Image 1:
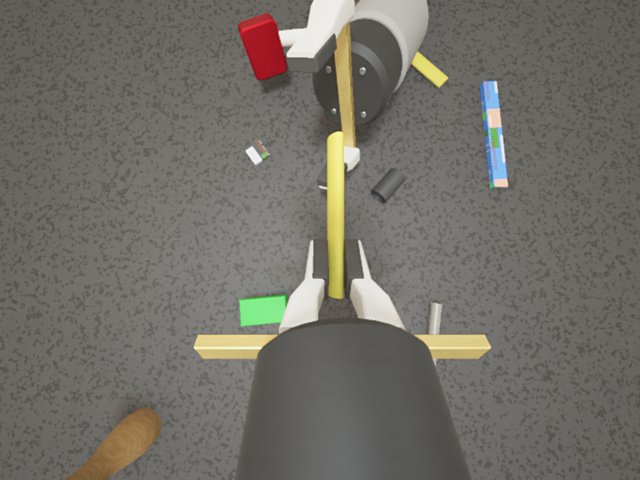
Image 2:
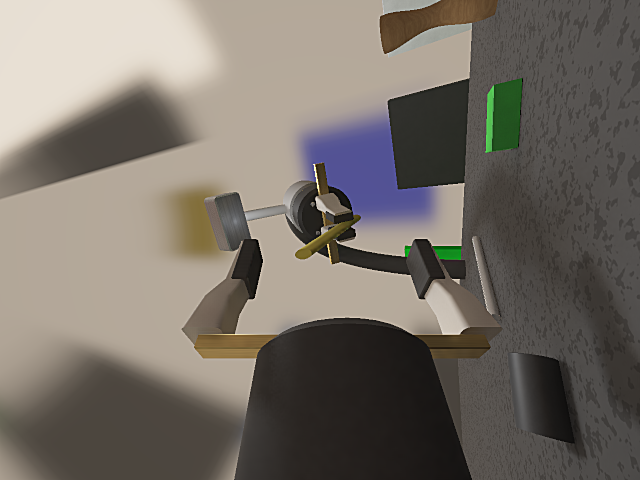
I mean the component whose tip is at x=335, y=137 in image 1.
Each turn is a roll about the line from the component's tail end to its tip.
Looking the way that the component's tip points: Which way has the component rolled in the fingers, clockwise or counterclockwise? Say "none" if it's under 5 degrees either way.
clockwise

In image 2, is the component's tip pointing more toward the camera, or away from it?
toward
